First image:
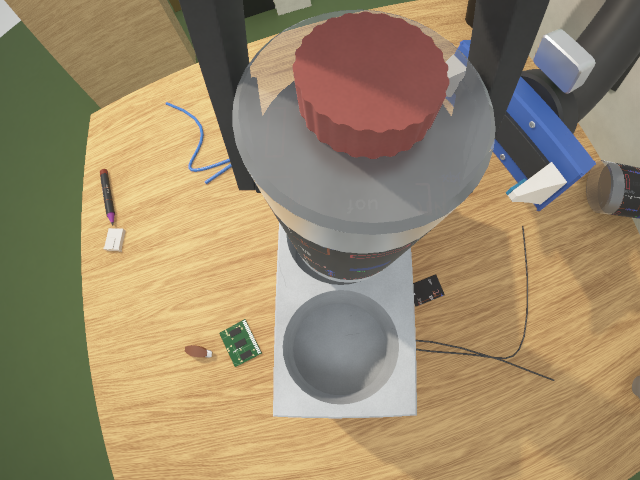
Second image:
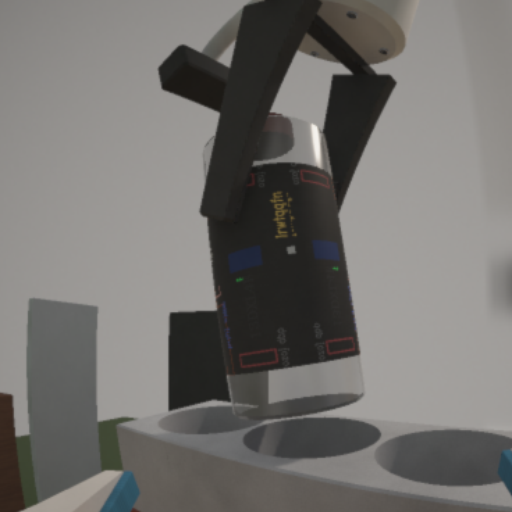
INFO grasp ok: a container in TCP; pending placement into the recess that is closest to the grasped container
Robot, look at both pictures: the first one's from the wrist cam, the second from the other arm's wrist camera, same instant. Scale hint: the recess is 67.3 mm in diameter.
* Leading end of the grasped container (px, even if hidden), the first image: [347, 227]
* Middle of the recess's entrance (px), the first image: [340, 231]
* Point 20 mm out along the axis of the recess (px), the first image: [340, 219]
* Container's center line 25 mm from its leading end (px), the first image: [349, 216]
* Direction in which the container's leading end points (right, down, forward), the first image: [0.02, 0.21, 0.98]
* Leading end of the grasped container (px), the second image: [300, 405]
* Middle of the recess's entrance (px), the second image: [311, 434]
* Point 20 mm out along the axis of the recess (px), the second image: [309, 394]
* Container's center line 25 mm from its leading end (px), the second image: [291, 353]
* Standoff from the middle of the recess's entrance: 15 mm
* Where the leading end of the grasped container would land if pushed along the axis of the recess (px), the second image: [301, 436]
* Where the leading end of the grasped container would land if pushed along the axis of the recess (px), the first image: [347, 236]
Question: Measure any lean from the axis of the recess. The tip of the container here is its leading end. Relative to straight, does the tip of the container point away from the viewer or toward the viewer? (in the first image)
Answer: away
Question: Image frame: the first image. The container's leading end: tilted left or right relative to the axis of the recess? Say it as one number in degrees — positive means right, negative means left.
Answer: -1
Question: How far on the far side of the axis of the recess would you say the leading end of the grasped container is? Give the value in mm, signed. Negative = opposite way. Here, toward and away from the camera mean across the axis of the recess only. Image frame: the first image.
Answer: -3
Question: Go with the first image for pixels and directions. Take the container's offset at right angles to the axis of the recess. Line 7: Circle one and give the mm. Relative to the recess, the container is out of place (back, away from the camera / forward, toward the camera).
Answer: Forward, toward the camera, 3 mm
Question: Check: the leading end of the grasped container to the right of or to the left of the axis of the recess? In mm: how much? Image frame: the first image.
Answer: 4 mm right
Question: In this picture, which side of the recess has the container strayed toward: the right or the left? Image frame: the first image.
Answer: It has strayed toward the right.
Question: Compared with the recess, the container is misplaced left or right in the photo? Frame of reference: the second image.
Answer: Left
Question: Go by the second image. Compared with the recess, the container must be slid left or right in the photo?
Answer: Right
